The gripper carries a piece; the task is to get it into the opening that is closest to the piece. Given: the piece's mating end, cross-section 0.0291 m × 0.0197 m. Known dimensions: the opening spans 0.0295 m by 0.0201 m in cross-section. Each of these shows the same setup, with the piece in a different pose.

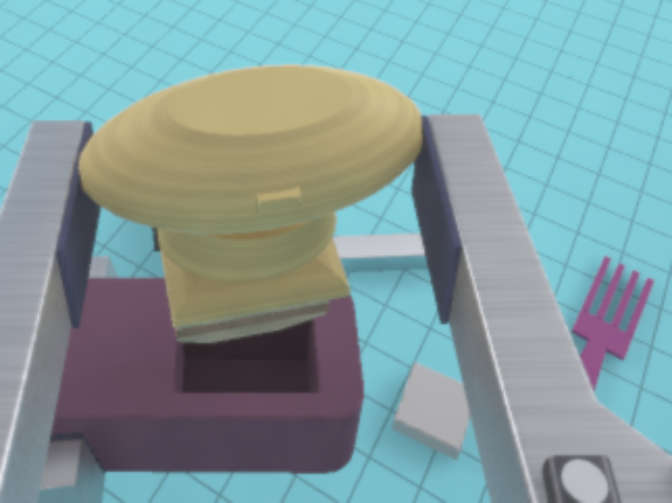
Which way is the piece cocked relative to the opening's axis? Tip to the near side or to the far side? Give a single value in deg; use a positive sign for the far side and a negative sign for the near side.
6
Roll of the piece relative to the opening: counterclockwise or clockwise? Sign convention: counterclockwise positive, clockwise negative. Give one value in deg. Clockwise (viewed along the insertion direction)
13
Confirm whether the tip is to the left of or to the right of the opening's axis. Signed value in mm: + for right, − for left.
-2
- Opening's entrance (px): (246, 346)
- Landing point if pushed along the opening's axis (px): (237, 338)

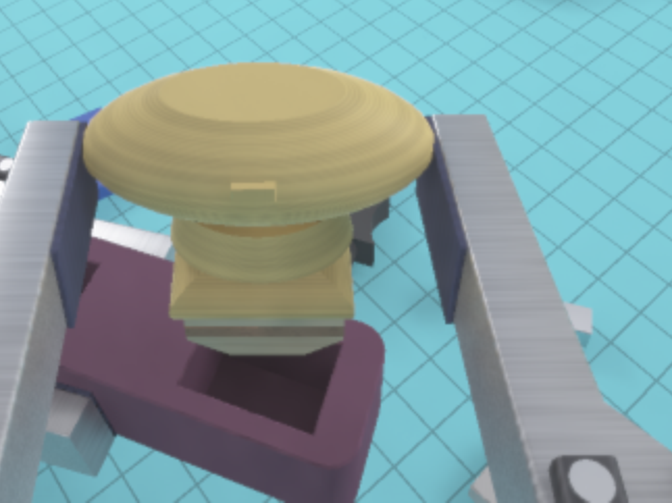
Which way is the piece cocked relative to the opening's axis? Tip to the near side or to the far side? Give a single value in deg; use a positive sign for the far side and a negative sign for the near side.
0
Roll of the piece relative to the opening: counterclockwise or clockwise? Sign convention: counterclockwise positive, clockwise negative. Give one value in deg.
20
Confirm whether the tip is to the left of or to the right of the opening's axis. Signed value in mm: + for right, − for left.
2
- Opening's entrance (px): (261, 364)
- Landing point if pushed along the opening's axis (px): (269, 359)

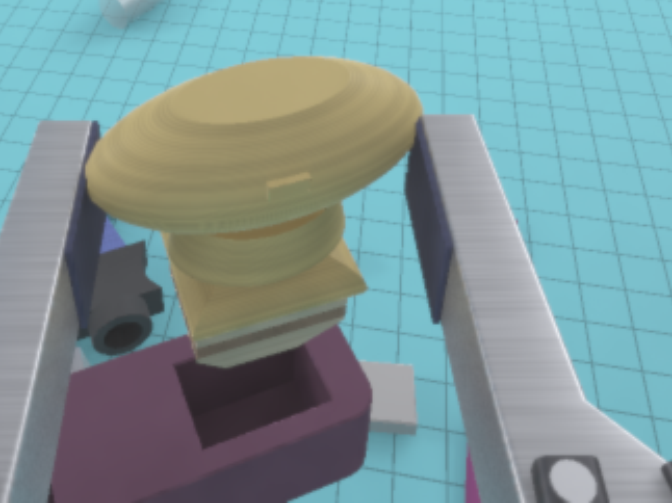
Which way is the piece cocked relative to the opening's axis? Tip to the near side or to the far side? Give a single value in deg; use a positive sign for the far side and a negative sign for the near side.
4
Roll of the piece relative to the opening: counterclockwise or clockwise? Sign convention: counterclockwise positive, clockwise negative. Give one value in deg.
-3
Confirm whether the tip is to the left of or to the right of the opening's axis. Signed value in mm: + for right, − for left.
1
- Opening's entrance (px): (251, 382)
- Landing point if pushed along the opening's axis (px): (255, 390)
